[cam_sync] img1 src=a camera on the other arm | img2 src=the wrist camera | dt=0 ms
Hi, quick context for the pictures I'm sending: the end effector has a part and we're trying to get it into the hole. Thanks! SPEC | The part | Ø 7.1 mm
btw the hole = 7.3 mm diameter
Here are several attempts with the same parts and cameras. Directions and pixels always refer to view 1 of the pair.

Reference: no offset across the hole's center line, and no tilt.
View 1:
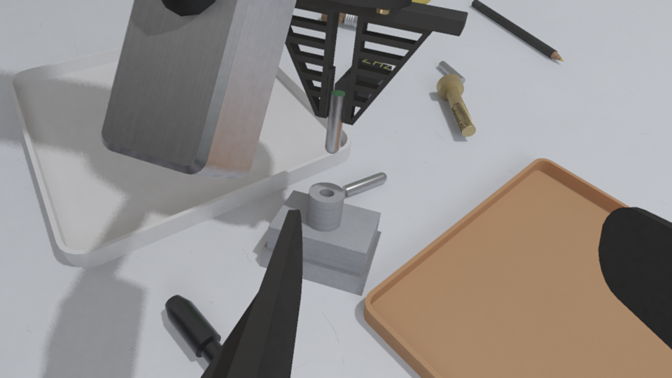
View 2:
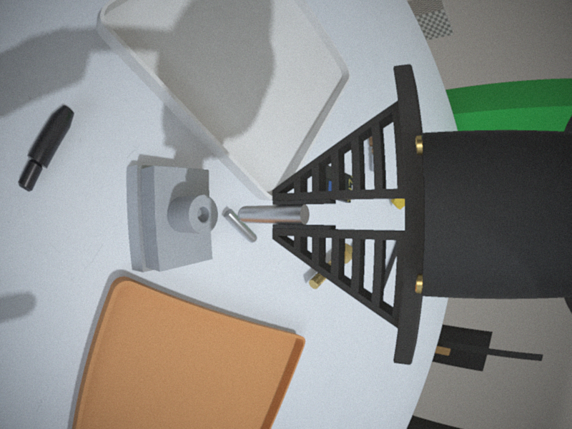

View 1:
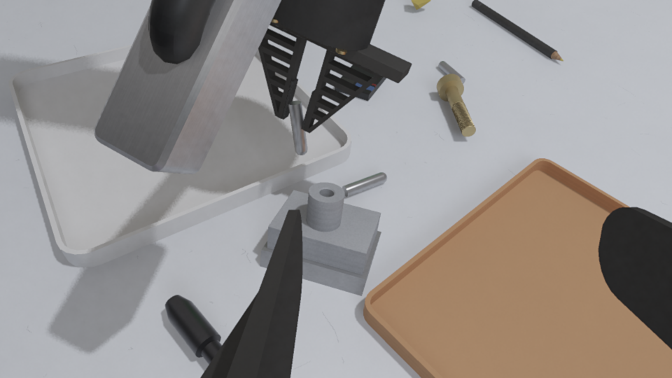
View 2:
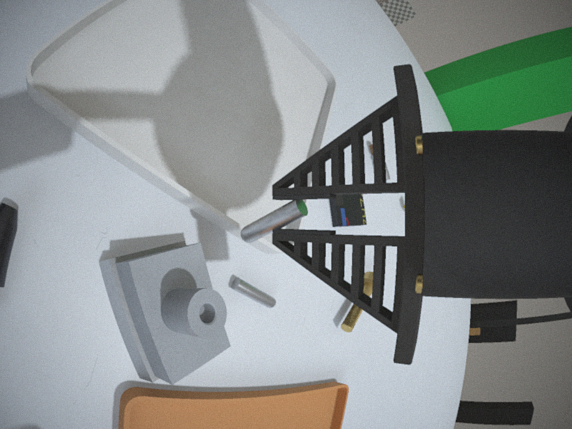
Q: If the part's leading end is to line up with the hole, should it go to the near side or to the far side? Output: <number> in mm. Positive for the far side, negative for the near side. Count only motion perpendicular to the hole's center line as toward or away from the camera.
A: -31
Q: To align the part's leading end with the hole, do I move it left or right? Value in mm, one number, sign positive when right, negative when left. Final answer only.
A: 15
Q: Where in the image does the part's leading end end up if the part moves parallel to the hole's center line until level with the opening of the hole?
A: (301, 158)

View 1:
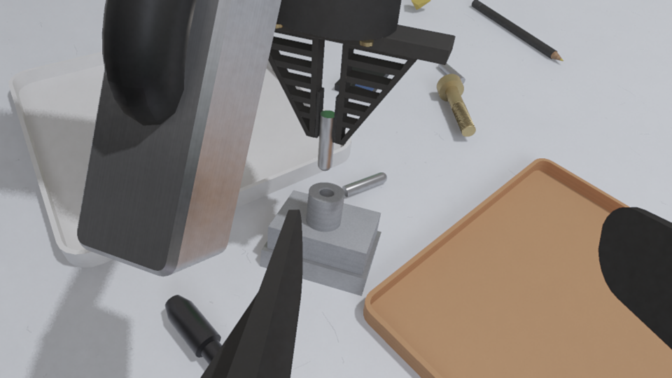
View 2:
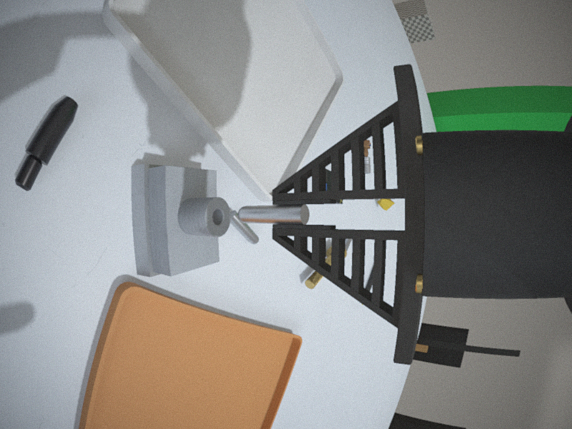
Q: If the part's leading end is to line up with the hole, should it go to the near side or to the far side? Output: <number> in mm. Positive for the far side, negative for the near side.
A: 3
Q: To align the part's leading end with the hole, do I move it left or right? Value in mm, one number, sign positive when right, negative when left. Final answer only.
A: 2
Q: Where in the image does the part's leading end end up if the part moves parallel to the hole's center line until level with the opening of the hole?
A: (321, 195)

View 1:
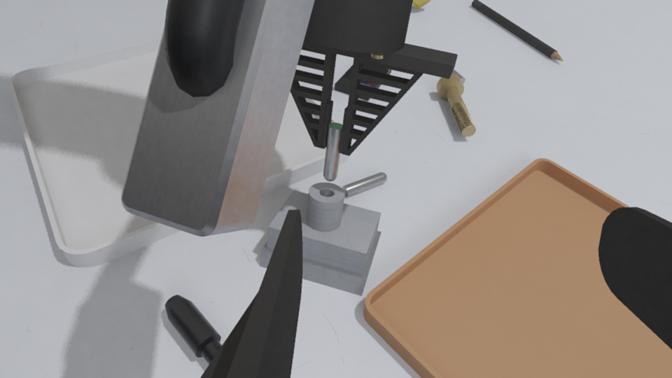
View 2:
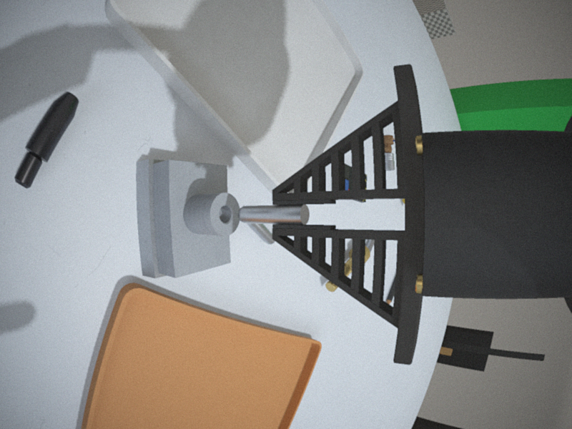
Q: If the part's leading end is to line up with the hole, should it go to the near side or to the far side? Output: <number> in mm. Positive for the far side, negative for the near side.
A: -2
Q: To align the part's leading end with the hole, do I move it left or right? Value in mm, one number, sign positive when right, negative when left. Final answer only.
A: -1
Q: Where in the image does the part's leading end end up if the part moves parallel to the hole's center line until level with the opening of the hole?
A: (328, 190)

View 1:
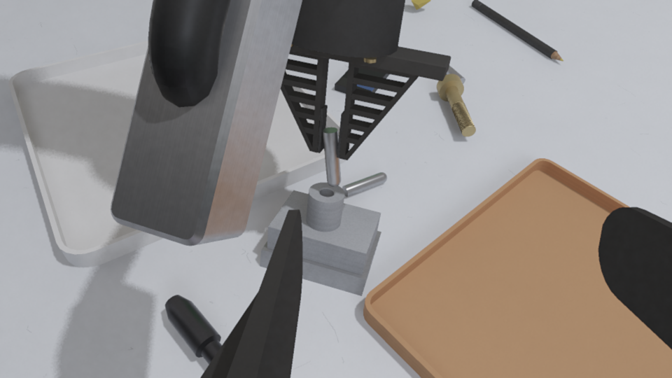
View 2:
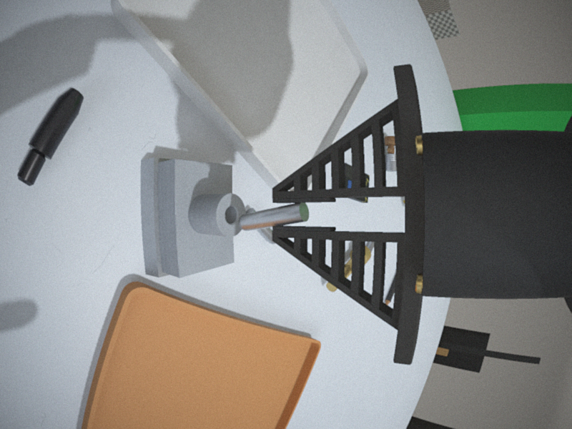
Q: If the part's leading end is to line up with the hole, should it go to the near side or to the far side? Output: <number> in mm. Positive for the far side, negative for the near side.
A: 0
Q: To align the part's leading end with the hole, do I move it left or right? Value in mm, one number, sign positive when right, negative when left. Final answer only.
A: -3
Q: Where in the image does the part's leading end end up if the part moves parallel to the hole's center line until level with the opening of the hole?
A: (333, 193)
